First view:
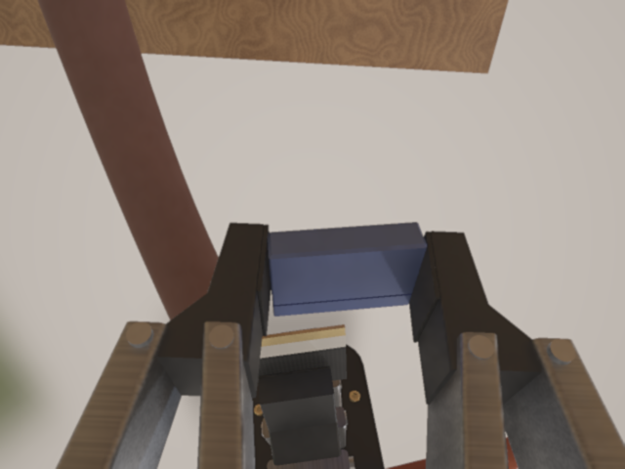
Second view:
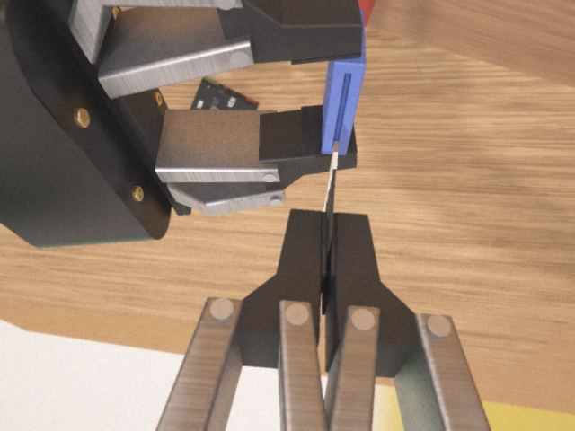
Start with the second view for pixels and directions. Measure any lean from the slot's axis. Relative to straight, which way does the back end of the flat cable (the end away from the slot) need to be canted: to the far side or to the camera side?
Far side
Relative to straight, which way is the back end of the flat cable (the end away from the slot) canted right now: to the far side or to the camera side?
Camera side
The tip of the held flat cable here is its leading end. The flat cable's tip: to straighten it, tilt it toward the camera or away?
Toward, by 5°.
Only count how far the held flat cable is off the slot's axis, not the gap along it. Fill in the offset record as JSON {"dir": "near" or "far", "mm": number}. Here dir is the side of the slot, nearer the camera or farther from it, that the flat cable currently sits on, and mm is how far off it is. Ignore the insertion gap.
{"dir": "far", "mm": 11.8}
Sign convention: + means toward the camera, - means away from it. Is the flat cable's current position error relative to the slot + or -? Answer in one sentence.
The error is -.
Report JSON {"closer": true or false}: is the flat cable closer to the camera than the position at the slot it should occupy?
{"closer": false}
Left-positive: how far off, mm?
2.8 mm
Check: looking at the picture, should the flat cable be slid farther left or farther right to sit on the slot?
Farther right
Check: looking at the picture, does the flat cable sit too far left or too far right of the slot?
Too far left
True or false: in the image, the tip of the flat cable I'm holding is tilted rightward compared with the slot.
True
